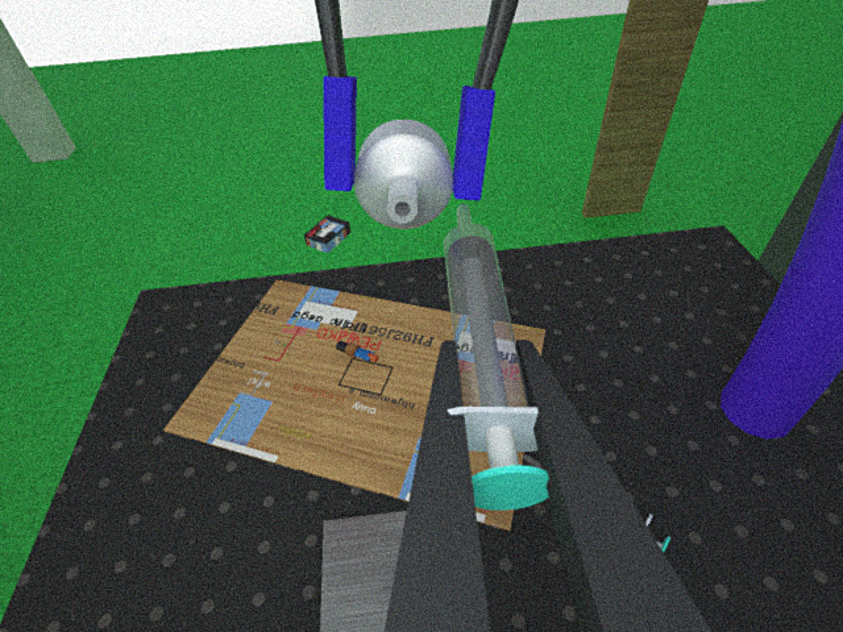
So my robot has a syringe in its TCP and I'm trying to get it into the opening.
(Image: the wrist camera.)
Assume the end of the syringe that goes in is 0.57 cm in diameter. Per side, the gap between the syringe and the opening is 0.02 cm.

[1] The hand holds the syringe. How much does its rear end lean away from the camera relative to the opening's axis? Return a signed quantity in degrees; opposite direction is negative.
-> 10.4

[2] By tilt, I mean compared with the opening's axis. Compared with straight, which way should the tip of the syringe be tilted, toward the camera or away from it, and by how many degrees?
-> Away from the camera, 10.4°

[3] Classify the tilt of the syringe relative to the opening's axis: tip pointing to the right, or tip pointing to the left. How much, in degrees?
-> left, 0.5°
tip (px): (462, 209)
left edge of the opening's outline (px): (394, 210)
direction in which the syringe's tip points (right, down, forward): [-0.03, -0.73, 0.68]
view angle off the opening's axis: 24.9°
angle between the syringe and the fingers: 10.4°
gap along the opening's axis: 2 mm
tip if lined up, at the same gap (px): (402, 211)
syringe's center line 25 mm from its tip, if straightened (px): (468, 240)
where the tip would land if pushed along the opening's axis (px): (462, 207)
